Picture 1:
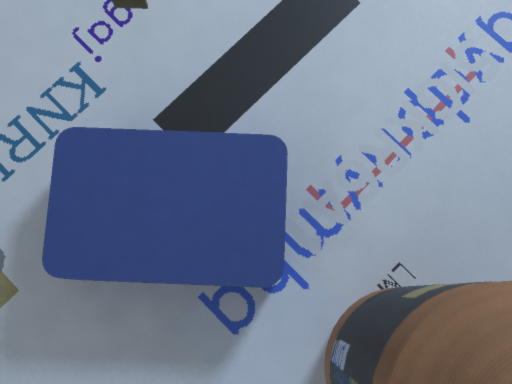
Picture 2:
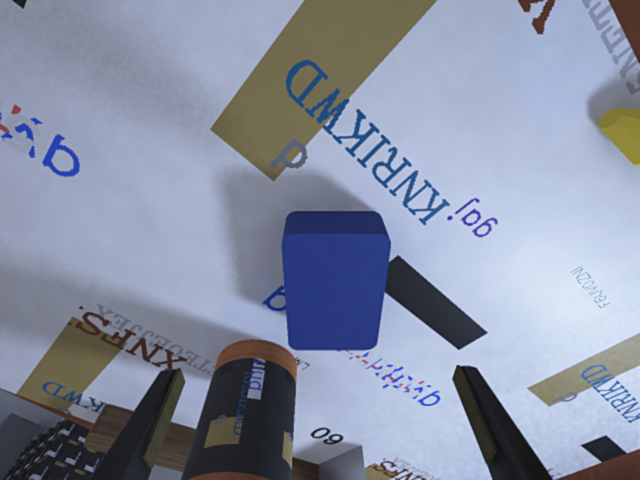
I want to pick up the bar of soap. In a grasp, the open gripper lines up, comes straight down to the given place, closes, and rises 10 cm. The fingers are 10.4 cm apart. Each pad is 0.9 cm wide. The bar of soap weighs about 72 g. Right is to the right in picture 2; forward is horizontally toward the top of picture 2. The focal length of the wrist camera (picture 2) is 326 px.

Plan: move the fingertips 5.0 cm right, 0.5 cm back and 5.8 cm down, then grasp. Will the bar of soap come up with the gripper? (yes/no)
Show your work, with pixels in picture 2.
Open fingertips: (314, 287) and (505, 285)
Their height above the table: 1.2 cm
Way in: a finger hits the bar of soap at (312, 306).
Answer: no
